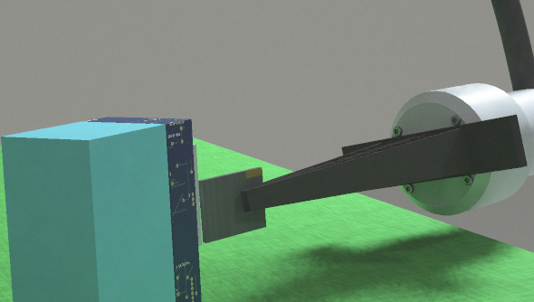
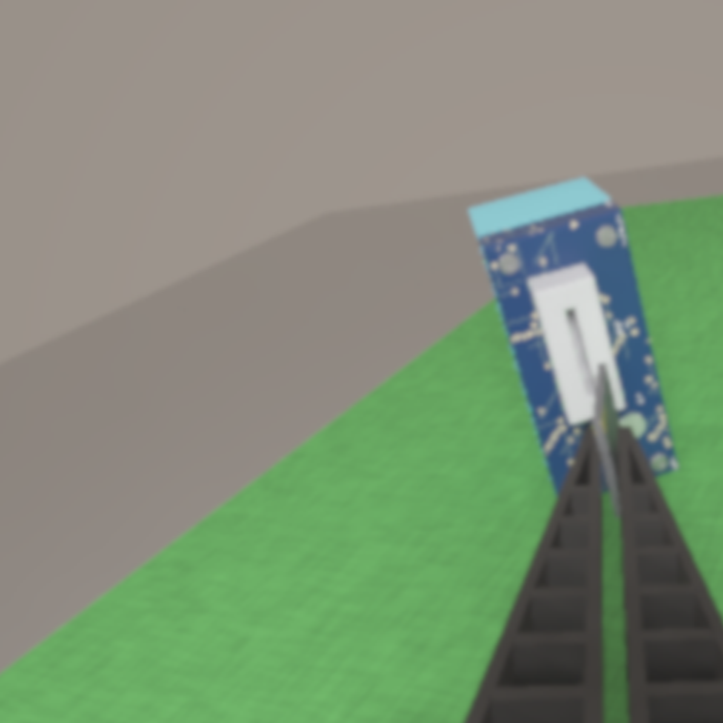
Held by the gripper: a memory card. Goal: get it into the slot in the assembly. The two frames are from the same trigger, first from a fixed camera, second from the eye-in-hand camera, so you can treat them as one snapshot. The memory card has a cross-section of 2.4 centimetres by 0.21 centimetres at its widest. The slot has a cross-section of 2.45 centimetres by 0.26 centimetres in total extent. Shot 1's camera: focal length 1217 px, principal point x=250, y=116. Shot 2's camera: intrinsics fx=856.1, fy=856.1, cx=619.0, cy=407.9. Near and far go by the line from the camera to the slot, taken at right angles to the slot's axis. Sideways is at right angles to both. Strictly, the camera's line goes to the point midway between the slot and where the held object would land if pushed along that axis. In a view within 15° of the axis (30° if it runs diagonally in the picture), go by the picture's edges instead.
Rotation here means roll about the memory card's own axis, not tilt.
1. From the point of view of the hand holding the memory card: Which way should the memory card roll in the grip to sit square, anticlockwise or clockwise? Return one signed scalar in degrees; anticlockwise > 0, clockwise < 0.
-11
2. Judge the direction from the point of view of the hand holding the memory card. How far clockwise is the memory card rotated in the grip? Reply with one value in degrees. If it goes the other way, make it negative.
-11
